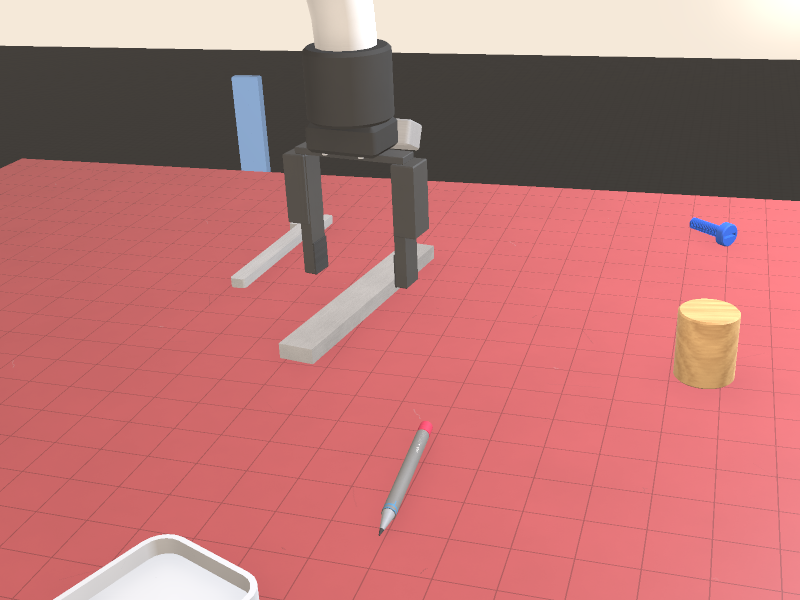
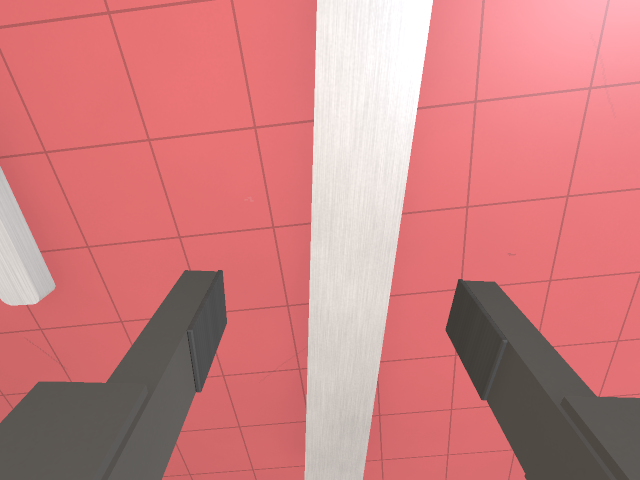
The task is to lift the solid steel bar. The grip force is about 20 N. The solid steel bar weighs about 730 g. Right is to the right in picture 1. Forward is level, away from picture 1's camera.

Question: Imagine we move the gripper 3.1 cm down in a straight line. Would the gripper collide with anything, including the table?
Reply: Yes.
